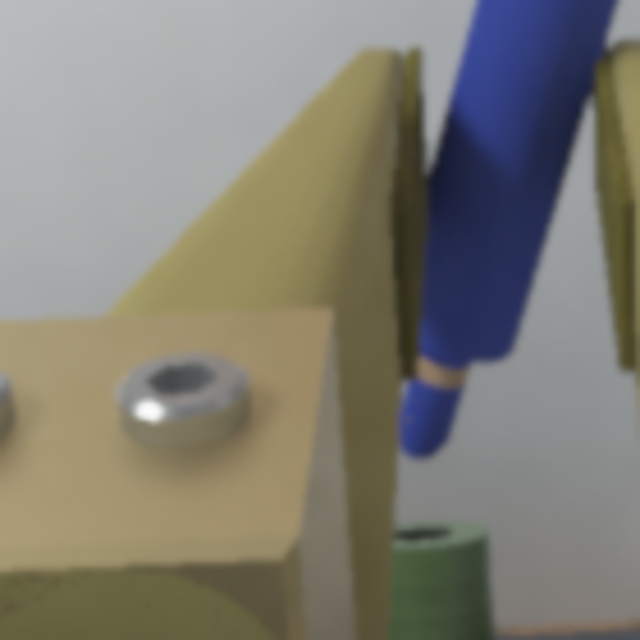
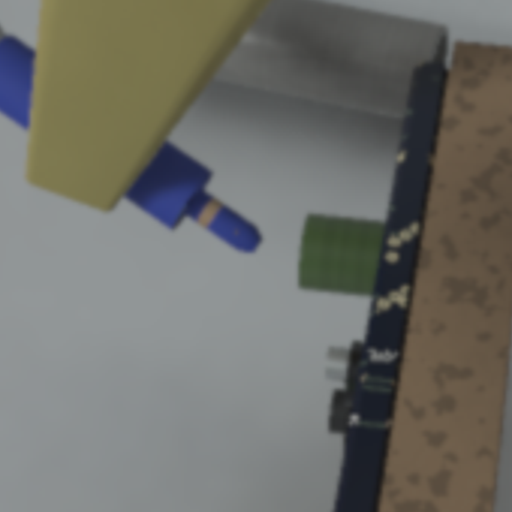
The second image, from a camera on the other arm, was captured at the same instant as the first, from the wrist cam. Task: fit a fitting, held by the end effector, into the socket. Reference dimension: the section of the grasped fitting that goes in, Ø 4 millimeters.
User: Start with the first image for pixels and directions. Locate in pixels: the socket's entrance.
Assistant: (422, 534)
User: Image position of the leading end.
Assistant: (417, 451)
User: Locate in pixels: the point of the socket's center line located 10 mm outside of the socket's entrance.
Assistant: (414, 397)
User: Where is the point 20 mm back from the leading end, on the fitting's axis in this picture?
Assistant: (487, 209)
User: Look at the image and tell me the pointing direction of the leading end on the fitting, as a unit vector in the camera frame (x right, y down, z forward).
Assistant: [-0.26, 0.90, 0.34]
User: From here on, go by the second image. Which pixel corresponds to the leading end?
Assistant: (258, 245)
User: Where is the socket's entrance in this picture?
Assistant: (304, 251)
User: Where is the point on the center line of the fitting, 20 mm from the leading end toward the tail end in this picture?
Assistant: (131, 158)
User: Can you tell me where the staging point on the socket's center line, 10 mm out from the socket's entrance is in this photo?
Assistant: (228, 242)
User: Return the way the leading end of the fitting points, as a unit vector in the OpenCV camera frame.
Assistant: [0.83, 0.56, -0.08]
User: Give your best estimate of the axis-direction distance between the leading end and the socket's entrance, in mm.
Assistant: 6.1
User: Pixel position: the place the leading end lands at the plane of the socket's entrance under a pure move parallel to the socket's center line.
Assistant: (304, 251)
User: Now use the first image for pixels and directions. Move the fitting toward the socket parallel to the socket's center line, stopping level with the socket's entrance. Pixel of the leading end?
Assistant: (421, 534)
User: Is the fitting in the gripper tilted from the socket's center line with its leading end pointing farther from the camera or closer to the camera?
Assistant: farther
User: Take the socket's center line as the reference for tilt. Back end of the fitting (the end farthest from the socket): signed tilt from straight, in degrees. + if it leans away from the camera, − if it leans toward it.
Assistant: -23°
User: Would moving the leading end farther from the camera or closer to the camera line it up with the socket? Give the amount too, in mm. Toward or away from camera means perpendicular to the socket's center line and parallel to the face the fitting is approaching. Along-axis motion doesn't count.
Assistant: 0.0 mm
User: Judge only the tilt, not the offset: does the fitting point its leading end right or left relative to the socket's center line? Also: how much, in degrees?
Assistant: 17 deg left
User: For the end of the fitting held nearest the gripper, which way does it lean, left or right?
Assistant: right
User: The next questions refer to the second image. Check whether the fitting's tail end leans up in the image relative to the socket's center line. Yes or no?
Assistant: yes
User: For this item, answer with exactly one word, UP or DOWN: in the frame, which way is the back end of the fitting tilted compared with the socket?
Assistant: UP
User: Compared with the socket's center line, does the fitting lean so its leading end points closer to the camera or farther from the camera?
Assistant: farther
